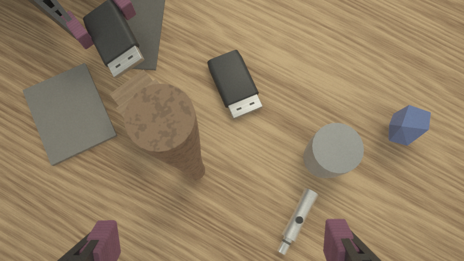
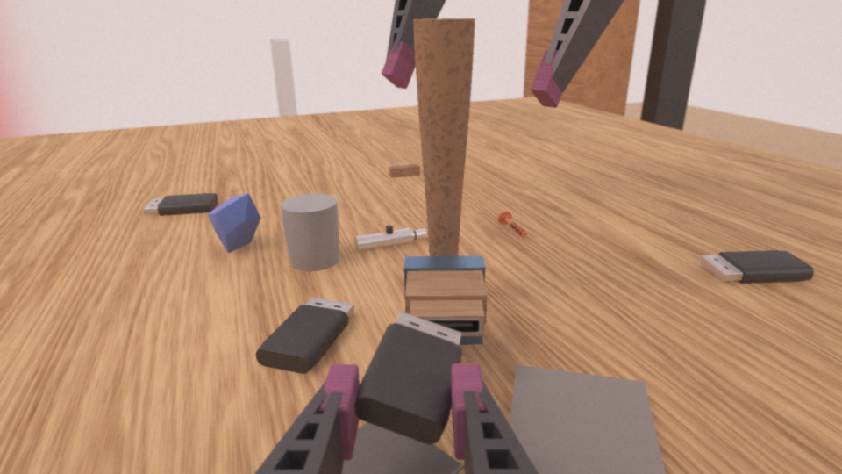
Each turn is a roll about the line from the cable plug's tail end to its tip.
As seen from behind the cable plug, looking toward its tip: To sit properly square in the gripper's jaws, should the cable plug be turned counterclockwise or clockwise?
Counterclockwise
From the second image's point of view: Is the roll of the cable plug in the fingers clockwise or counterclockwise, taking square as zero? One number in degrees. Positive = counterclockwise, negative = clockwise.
-16
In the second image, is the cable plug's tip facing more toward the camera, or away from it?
Away
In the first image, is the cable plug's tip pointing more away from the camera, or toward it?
Toward
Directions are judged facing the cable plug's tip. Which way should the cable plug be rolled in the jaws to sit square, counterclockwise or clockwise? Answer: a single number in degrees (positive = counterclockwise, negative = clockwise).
-16
